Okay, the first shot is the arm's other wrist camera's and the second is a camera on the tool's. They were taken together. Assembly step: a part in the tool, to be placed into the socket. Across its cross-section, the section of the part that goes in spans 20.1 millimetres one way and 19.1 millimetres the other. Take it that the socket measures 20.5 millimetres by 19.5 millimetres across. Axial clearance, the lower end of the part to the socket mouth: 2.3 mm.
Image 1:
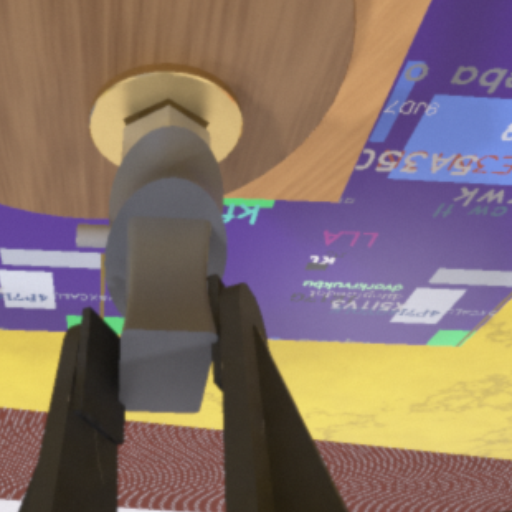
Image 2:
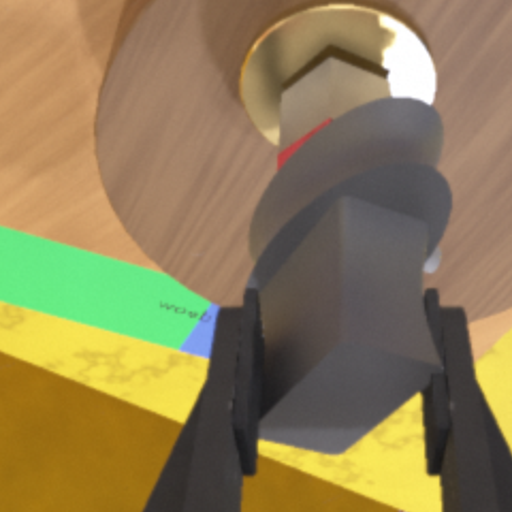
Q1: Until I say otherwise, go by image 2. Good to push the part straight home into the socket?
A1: Not yet. Tilt the part's rear end 2.1° right and 4.9° to the near side, pivoting on its tip. Then push it straight in.
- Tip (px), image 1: (165, 137)
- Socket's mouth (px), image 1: (165, 130)
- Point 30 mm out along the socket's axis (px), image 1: (165, 235)
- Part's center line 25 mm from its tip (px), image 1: (165, 218)
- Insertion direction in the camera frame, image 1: [0.00, -0.80, 0.60]
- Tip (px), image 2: (338, 98)
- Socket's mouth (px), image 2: (338, 91)
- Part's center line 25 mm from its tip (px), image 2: (339, 202)
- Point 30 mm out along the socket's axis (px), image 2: (345, 205)
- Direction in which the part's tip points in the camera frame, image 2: [-0.01, -0.74, 0.67]
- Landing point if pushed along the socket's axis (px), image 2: (338, 90)
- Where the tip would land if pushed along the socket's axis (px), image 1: (165, 130)
